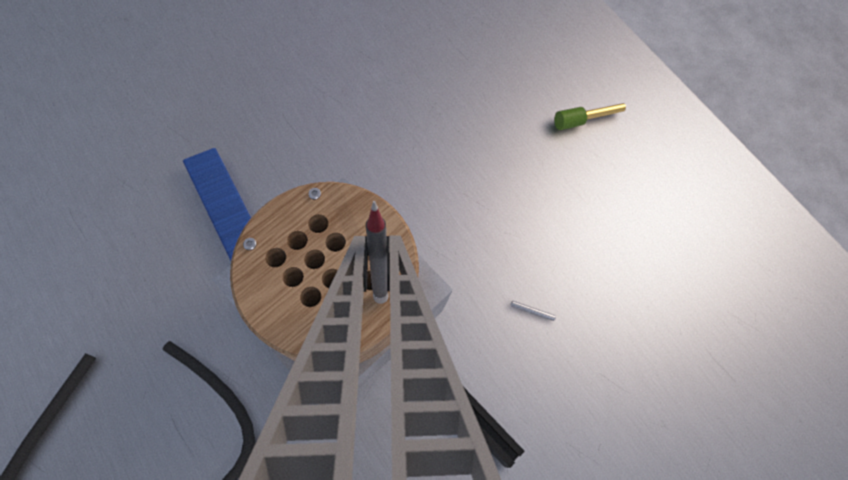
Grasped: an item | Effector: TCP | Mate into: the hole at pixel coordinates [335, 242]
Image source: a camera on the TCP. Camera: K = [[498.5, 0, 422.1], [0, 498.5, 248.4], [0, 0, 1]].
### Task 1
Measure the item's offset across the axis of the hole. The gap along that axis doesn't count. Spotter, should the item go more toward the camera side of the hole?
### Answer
No
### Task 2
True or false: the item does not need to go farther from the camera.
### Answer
False
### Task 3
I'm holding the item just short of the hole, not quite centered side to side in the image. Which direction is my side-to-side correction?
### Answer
Leftward.
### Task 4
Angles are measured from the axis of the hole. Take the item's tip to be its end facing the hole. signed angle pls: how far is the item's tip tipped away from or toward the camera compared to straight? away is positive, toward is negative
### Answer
-6°
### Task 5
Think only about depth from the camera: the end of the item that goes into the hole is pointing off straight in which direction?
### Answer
Toward the camera
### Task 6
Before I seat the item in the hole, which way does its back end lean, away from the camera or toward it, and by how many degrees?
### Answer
Away from the camera, by 6 degrees.
